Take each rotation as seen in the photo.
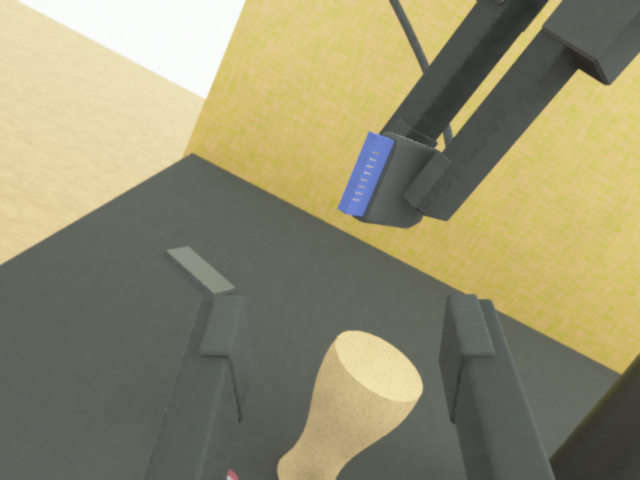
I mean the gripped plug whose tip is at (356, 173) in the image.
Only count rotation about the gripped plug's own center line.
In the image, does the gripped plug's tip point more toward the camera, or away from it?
Toward
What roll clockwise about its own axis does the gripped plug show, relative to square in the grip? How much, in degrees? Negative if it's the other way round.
-15
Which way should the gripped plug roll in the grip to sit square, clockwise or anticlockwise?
Clockwise
